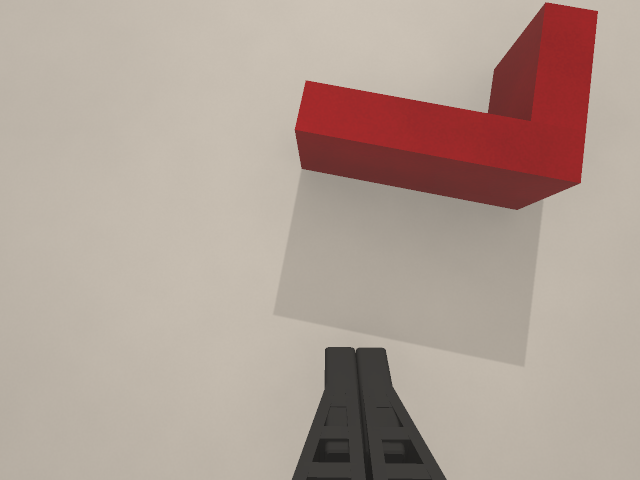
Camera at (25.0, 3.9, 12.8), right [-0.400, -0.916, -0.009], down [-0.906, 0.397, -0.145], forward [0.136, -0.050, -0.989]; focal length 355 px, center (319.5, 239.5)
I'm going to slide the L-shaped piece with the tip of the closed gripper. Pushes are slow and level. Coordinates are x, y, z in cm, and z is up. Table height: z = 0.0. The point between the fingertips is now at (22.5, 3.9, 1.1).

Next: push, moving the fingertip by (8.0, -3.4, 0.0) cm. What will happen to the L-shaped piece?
It slides, and turns clockwise by about 30° (seen from above).

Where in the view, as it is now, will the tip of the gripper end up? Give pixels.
(347, 110)
